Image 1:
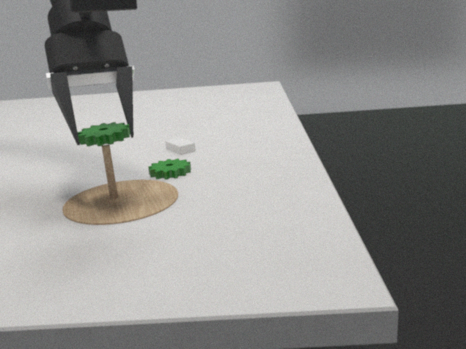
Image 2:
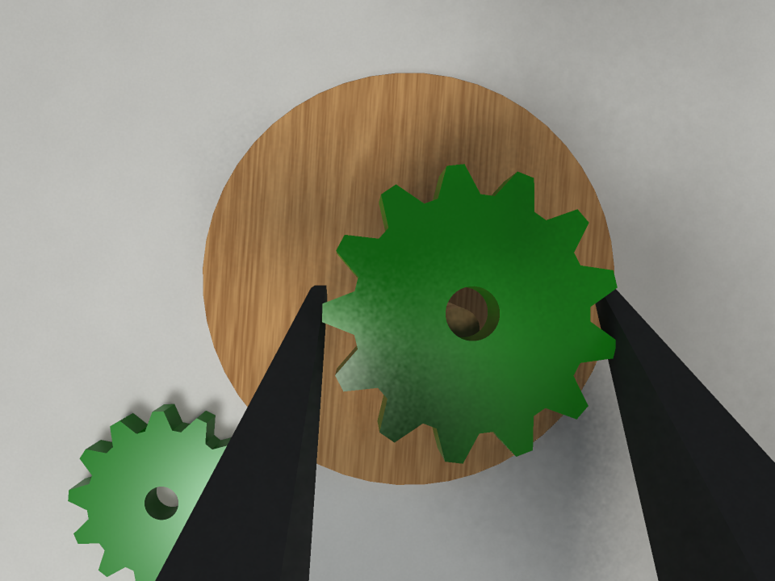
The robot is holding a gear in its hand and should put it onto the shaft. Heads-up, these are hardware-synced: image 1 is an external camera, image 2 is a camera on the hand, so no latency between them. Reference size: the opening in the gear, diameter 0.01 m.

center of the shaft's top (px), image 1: (105, 145)
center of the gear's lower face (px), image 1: (105, 138)
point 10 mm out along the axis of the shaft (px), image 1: (104, 136)
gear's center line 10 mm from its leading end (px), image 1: (103, 129)
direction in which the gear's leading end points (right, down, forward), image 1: [0.09, 0.92, 0.38]
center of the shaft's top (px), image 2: (458, 329)
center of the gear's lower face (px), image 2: (462, 312)
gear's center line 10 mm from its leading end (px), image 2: (472, 313)
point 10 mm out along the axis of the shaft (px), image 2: (465, 333)
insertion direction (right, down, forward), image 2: [-0.02, -0.03, 1.00]
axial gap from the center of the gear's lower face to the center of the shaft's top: 9.1 mm
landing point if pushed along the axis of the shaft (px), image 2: (456, 309)
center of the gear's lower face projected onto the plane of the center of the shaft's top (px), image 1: (106, 146)

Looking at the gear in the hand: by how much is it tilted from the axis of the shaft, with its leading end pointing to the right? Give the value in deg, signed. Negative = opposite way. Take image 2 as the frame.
-2

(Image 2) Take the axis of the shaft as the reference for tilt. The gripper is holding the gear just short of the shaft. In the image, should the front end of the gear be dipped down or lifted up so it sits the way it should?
up

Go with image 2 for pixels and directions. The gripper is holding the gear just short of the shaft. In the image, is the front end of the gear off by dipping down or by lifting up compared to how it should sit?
down

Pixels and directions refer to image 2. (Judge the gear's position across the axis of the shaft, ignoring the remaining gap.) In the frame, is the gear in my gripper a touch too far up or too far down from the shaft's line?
up

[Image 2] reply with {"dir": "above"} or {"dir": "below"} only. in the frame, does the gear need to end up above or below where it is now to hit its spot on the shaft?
{"dir": "below"}
